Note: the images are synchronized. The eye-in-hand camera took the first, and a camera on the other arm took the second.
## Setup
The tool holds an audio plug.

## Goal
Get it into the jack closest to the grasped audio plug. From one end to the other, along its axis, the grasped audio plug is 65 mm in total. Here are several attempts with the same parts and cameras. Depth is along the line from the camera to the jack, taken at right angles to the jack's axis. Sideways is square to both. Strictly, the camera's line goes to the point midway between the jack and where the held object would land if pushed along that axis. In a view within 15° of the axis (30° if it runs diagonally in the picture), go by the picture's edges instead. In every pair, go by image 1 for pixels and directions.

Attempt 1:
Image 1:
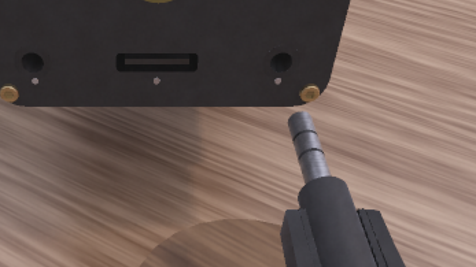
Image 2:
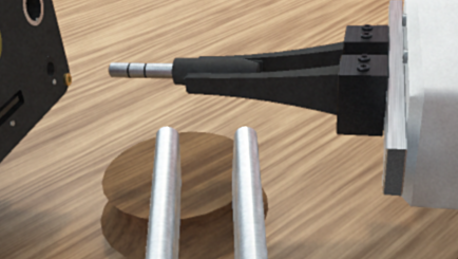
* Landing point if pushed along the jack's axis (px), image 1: (281, 62)
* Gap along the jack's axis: 28.9 mm

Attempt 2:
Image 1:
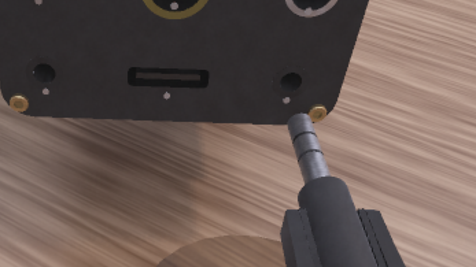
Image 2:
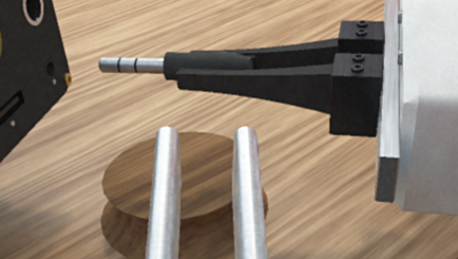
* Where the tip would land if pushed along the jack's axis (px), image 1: (281, 70)
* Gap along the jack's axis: 26.8 mm

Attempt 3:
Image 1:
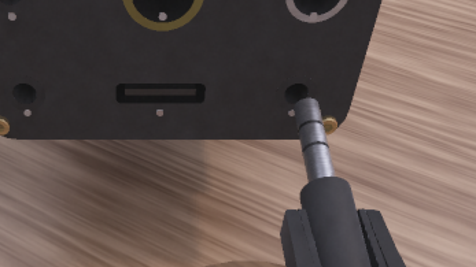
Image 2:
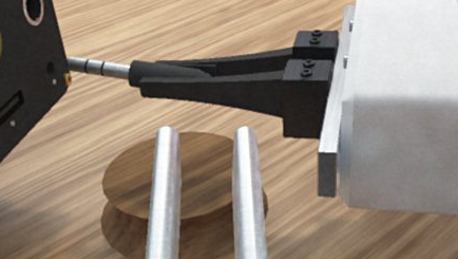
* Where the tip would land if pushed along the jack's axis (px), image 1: (298, 84)
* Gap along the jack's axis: 9.6 mm

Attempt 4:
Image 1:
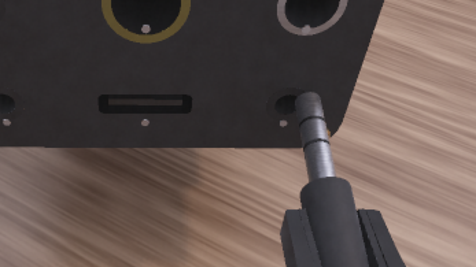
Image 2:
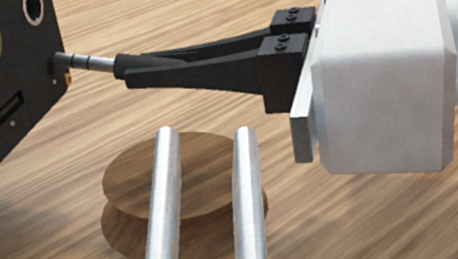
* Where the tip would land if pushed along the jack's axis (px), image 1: (306, 95)
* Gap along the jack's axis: 1.0 mm
